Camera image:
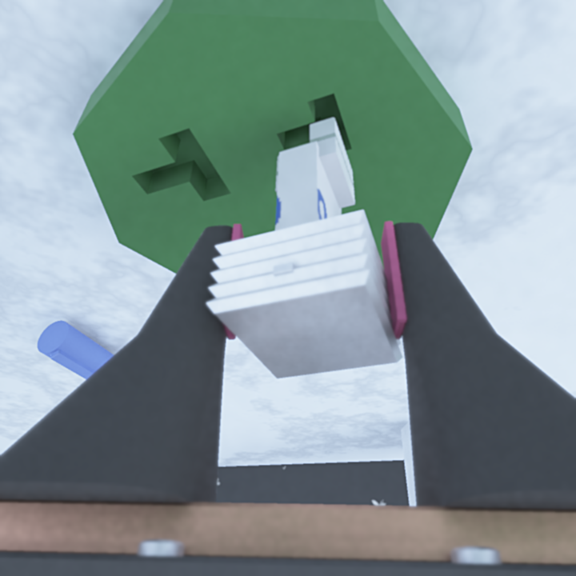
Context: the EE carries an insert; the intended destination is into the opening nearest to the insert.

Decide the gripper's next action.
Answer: It's lined up and straight, so guide it straight in.

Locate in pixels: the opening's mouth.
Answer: [311, 132]

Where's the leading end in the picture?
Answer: [311, 152]

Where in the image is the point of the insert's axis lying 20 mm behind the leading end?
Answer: [312, 216]

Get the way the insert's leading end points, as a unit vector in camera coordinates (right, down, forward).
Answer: [0.02, -0.82, 0.58]

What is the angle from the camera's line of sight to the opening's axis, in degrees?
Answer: 36

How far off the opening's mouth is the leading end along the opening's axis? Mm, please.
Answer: 7 mm

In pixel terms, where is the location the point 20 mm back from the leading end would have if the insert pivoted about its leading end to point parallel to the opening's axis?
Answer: [312, 216]

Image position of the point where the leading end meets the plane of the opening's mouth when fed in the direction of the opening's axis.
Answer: [311, 132]

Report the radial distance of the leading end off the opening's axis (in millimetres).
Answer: 0
